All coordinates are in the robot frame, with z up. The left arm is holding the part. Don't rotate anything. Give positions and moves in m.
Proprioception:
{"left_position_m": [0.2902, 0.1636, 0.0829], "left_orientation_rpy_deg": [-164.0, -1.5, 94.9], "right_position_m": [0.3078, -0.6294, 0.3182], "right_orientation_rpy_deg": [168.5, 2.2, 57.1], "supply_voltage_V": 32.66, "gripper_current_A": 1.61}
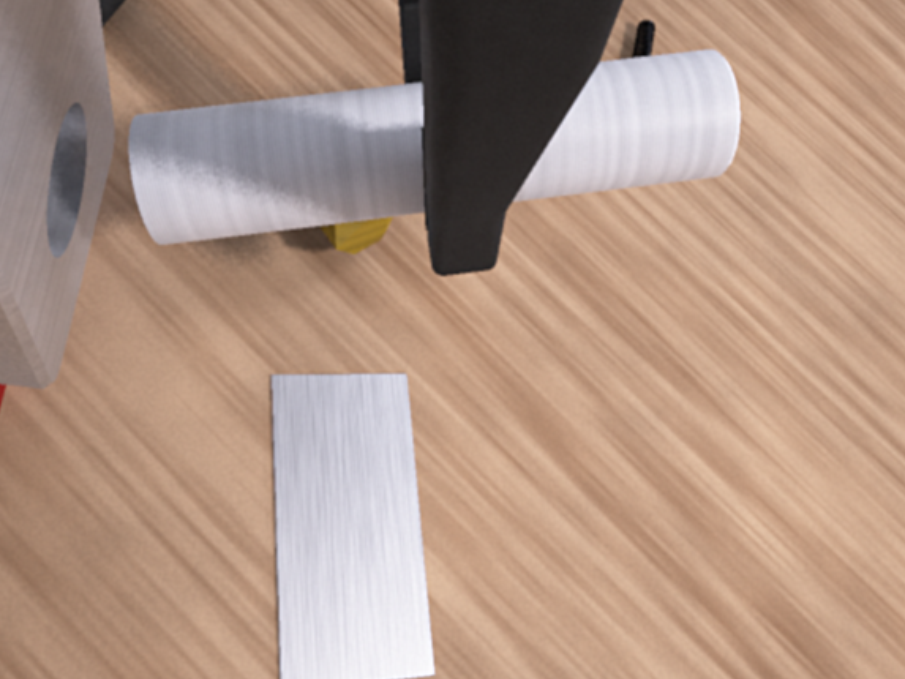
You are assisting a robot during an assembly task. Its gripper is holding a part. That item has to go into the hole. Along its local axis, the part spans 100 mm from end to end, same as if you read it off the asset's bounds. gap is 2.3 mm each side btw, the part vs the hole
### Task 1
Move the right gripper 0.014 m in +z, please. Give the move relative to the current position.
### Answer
[0.0000, 0.0000, 0.0140]
